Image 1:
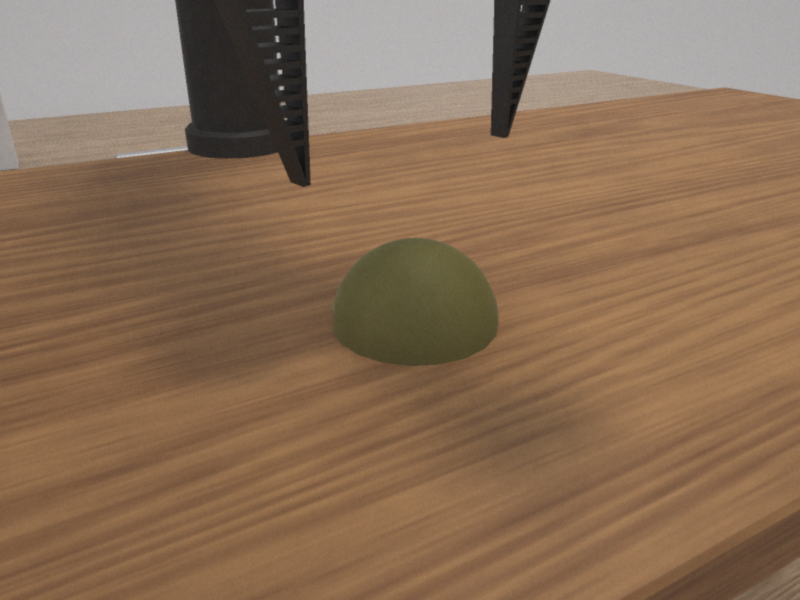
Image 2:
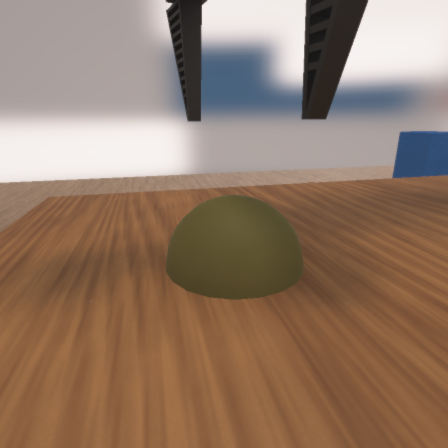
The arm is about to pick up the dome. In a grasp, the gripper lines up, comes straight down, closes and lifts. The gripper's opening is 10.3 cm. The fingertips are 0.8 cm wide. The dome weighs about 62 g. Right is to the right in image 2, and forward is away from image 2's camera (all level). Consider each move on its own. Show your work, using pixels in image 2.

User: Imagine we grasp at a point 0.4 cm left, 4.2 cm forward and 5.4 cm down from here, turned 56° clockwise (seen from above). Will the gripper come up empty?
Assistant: Open fingertips: [179, 230] and [258, 192]
Their height above the table: 1.9 cm
Way in: a finger hits the dome at [184, 220].
Answer: Yes

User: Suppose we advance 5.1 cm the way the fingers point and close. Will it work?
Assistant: Open fingertips: [198, 201] and [299, 259]
Their height above the table: 2.2 cm
Way in: clear.
The fingers overlap it by 1.4 cm from their tips.
They meet a corner or a slope.
That's too steep for friction to hold.
Answer: No
